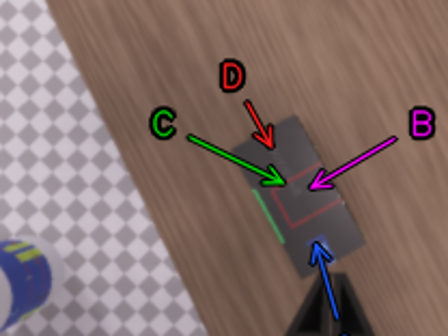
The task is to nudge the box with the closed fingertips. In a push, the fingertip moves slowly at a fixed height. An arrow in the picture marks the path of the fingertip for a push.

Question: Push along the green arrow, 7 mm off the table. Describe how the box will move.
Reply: It slides, and turns clockwise by about 20° (seen from above).
